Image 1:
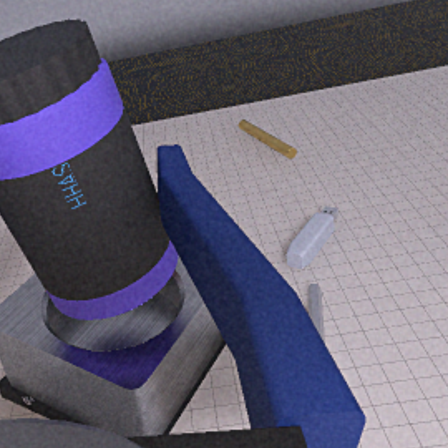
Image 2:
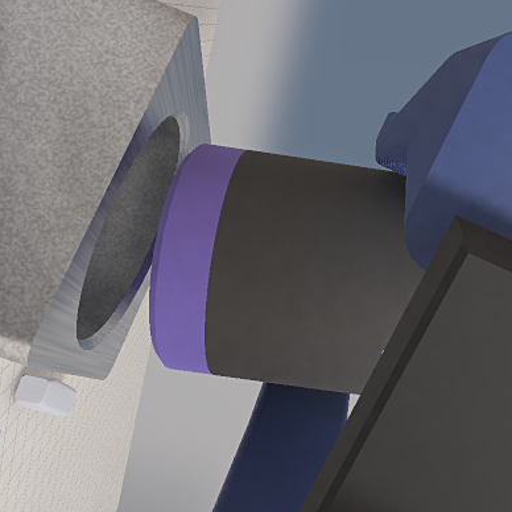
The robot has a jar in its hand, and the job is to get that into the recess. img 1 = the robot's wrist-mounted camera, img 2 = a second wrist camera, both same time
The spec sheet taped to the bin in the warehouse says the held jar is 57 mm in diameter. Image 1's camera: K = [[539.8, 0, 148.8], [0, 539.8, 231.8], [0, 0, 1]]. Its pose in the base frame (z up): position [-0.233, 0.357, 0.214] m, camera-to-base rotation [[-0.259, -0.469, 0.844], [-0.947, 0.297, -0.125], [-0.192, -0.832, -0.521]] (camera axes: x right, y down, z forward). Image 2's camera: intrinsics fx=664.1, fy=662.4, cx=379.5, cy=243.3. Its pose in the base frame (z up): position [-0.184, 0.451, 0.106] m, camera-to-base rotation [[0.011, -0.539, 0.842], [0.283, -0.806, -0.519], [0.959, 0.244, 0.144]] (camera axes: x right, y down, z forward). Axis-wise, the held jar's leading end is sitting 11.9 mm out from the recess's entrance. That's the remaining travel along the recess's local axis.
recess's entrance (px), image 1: [112, 295]
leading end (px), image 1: [115, 272]
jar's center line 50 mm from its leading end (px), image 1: [67, 174]
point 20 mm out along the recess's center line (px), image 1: [106, 259]
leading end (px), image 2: [184, 254]
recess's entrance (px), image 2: [139, 230]
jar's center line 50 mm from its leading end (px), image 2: [379, 282]
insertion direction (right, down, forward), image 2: [-0.93, -0.36, -0.11]
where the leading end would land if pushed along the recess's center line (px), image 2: [138, 237]
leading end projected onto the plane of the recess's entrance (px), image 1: [118, 293]

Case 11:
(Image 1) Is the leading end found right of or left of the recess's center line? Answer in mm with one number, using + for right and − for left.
+2.7

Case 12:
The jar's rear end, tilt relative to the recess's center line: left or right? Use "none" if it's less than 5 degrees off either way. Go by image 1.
left

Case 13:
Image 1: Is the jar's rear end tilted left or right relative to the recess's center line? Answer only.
left

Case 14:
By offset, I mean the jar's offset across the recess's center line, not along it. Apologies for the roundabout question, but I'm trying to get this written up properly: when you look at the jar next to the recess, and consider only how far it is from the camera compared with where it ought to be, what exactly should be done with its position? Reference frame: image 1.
Move it closer to the camera

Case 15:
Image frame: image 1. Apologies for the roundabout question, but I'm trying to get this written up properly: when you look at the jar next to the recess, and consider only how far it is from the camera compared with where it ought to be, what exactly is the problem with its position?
It's too far from the camera
